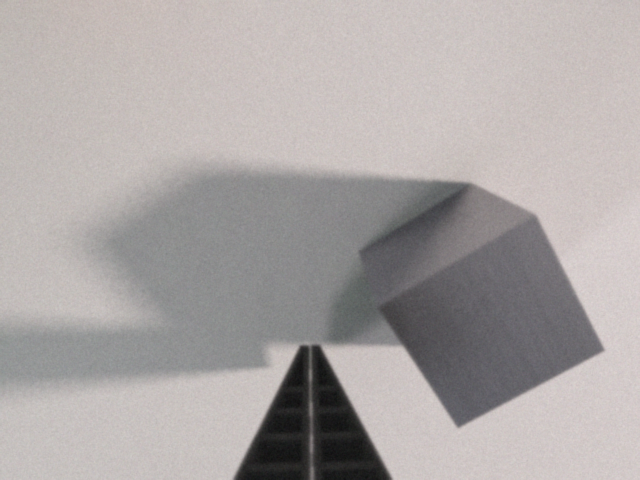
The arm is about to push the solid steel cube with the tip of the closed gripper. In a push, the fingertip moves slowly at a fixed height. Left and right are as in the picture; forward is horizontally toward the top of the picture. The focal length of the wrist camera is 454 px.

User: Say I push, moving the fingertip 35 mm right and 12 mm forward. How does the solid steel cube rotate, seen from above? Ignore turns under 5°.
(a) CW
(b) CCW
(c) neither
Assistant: b

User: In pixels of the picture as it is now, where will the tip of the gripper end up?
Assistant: (428, 326)

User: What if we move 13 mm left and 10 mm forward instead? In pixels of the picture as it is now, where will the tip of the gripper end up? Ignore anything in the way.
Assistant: (264, 333)
